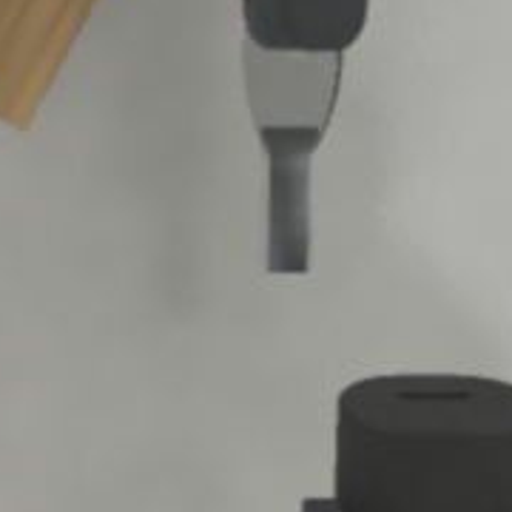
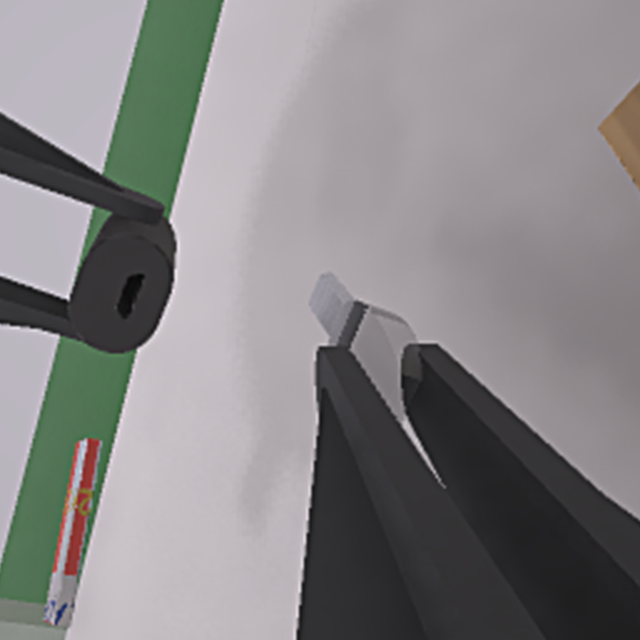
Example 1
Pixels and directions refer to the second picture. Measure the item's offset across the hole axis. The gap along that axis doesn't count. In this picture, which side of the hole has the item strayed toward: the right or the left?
It has strayed toward the right.
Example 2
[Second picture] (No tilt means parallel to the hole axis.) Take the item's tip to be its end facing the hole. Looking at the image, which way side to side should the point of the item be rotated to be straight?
Right
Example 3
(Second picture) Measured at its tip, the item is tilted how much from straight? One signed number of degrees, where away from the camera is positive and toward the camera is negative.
-3°
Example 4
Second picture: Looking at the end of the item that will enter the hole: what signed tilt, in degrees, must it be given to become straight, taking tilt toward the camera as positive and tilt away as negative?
-3°
